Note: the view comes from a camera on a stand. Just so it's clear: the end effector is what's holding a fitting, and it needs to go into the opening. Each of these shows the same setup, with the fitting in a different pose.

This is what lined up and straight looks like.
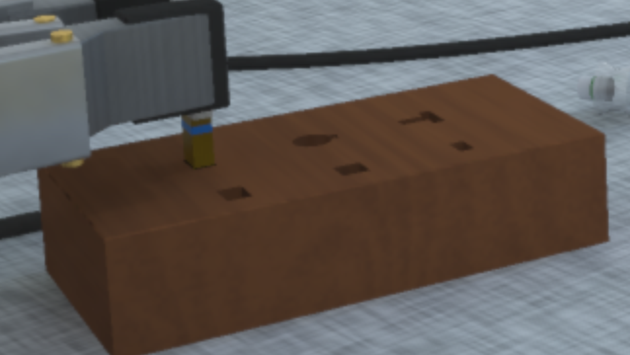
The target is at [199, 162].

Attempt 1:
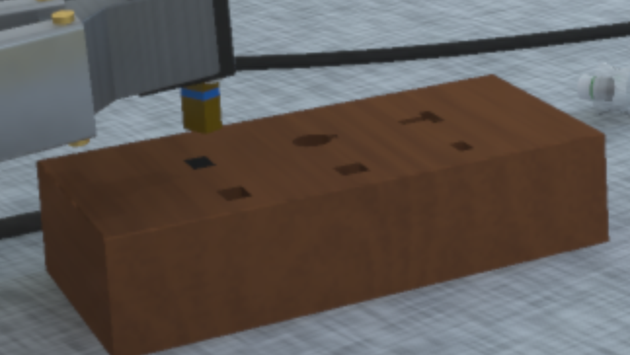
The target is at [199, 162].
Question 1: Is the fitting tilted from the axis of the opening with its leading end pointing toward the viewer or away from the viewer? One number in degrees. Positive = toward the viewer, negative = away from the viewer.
0
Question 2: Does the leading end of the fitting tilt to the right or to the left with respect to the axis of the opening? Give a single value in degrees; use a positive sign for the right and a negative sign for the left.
0
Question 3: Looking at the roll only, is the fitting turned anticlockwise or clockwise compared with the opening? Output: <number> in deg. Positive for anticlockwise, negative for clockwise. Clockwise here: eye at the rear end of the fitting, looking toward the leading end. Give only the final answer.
25
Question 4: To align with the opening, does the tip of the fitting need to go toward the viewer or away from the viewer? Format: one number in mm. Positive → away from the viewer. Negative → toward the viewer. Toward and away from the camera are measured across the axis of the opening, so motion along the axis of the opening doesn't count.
4
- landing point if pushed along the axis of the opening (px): [205, 167]

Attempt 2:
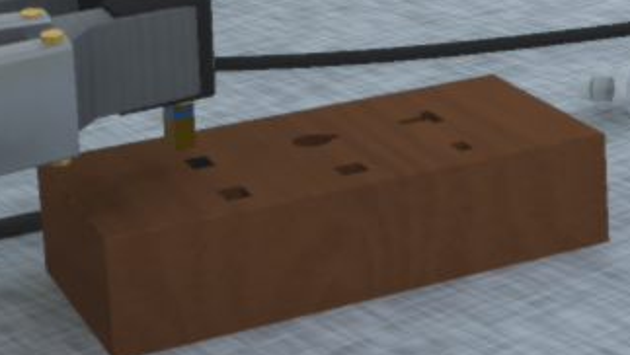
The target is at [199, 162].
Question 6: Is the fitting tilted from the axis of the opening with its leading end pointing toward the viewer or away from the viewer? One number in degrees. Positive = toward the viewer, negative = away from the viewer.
-6
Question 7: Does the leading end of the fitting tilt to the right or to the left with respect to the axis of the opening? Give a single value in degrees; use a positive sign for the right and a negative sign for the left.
-1
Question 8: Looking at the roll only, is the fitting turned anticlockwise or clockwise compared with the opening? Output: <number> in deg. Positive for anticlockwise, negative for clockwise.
3
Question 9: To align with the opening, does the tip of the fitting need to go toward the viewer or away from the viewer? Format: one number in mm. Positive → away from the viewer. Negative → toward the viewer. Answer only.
0
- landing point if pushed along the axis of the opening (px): [181, 165]

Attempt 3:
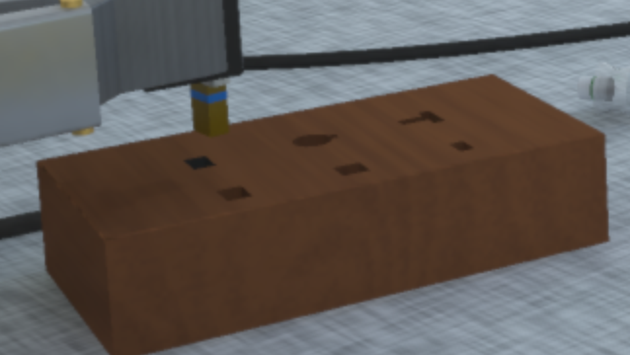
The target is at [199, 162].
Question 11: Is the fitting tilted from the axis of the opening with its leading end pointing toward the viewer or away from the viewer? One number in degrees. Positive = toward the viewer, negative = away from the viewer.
0
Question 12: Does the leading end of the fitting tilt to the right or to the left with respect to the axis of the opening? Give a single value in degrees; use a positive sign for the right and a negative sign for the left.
0
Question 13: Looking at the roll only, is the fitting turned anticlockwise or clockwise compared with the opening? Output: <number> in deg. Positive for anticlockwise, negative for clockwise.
12
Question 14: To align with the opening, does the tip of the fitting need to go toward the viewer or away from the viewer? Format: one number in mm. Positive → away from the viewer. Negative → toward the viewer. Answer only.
10
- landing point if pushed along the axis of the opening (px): [214, 175]

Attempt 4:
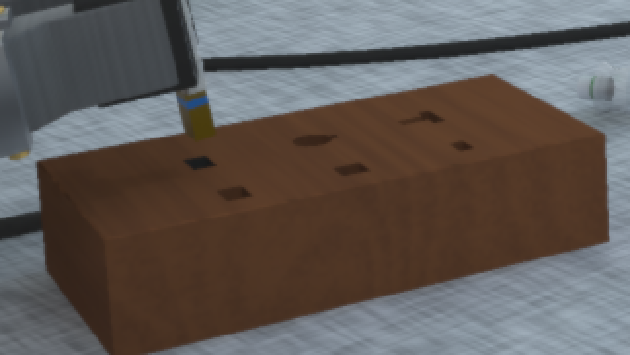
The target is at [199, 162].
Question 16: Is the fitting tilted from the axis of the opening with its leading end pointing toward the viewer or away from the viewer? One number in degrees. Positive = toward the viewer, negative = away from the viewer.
-2
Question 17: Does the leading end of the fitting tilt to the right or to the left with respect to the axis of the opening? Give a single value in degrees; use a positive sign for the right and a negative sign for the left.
8
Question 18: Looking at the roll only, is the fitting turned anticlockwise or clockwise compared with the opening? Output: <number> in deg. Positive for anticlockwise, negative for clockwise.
2
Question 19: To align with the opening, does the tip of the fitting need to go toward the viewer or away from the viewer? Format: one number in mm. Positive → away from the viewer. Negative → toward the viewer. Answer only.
3
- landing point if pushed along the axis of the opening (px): [203, 166]

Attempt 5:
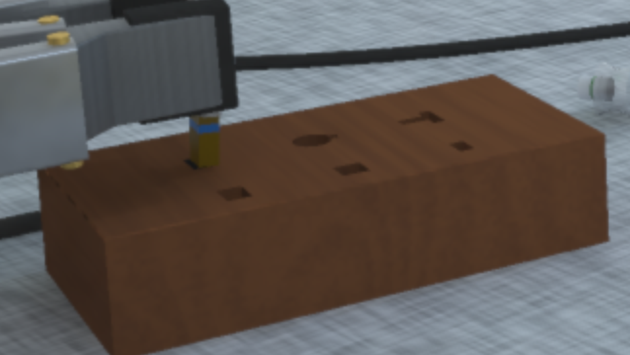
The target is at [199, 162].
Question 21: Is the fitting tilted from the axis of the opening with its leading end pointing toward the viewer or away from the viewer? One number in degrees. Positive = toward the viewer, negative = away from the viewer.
2
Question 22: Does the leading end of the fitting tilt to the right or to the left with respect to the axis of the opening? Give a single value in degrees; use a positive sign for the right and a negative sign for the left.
-4
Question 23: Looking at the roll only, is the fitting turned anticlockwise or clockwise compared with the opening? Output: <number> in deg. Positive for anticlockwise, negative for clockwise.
-2
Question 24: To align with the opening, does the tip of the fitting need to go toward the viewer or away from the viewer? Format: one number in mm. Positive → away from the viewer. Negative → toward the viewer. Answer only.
3
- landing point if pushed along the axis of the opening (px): [204, 166]

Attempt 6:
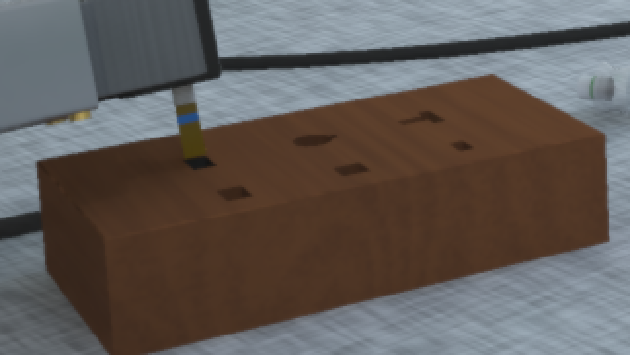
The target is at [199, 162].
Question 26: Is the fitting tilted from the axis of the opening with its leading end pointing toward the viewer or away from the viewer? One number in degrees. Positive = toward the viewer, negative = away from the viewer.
15
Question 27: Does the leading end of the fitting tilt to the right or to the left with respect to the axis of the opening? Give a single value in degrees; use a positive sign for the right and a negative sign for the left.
6
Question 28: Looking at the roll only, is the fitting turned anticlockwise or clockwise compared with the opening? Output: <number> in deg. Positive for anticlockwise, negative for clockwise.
-15
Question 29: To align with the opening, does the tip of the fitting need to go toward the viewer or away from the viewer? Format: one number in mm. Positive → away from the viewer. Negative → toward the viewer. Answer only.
-1
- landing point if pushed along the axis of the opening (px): [195, 161]
